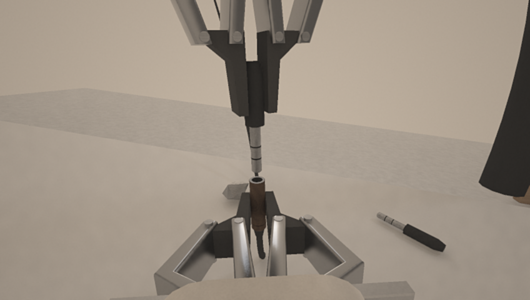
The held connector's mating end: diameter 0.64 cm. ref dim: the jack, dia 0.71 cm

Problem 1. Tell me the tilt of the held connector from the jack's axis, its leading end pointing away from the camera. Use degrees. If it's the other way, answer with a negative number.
0.1
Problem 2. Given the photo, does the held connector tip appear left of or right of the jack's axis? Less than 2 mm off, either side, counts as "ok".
ok
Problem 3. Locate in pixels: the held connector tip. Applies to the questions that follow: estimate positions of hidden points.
[256, 171]
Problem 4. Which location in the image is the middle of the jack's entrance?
[257, 179]
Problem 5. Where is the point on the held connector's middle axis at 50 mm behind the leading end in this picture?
[253, 89]
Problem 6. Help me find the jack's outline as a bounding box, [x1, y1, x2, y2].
[251, 177, 262, 182]
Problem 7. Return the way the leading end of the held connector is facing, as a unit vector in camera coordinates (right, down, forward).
[0.03, 0.93, 0.36]
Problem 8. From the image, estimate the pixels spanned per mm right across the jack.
1.6
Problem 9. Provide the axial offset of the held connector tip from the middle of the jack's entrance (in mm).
5.8 mm
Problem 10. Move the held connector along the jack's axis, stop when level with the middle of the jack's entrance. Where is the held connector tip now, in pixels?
[257, 179]
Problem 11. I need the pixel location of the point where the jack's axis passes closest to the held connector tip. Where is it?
[256, 171]
